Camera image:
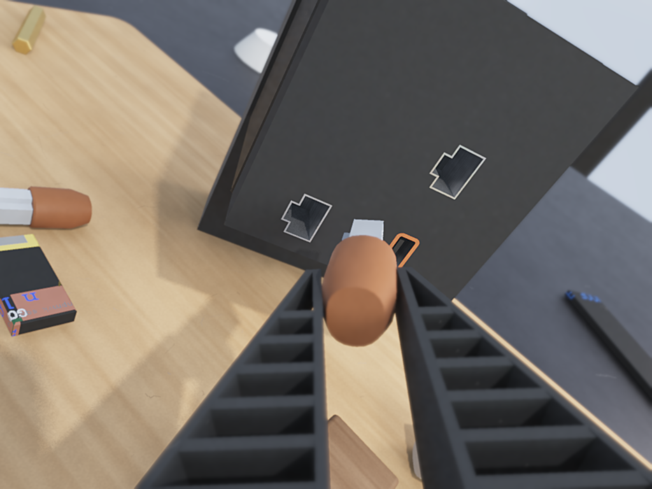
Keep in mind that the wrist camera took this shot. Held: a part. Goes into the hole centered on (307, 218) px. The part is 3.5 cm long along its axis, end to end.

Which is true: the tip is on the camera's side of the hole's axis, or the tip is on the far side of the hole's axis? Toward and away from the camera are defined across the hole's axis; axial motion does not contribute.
camera's side

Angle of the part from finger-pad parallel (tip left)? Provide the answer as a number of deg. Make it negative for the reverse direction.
-10

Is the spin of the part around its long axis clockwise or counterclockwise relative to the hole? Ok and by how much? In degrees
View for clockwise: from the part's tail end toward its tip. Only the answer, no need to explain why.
28° counterclockwise

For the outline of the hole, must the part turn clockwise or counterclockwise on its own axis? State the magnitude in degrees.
28° clockwise

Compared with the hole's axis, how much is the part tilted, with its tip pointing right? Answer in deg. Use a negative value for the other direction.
8

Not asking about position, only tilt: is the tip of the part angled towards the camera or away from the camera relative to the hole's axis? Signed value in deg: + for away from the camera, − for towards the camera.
15

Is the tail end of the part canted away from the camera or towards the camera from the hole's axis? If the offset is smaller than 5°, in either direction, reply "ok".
towards

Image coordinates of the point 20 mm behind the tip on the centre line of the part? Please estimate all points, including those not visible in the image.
[361, 280]

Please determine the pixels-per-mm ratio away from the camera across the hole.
3.2

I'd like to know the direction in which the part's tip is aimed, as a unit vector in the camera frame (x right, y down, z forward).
[0.14, -0.35, 0.93]

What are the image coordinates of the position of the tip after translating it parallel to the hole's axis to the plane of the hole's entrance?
[361, 206]

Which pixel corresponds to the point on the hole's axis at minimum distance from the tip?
[307, 257]
